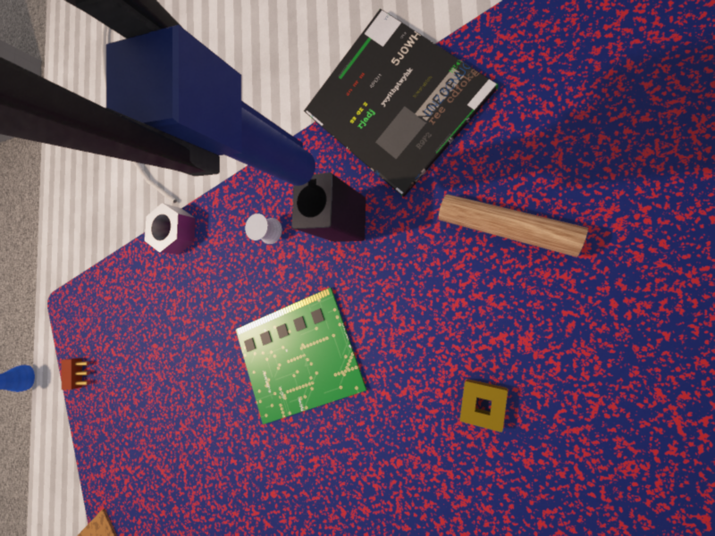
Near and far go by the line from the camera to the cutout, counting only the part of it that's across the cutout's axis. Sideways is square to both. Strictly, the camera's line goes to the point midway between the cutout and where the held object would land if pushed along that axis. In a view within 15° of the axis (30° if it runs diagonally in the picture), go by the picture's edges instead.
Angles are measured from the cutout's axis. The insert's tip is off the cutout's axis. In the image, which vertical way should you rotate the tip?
Down

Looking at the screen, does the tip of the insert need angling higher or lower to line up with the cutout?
Lower

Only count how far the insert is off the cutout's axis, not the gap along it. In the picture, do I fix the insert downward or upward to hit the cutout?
Fix it downward in the picture.

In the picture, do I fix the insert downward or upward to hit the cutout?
Fix it downward in the picture.

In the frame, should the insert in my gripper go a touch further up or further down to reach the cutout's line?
down

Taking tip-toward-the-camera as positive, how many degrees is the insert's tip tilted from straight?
-5 degrees

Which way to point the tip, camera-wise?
Toward the camera.

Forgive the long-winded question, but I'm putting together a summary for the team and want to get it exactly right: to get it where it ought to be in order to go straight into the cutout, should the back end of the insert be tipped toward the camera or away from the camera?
Away
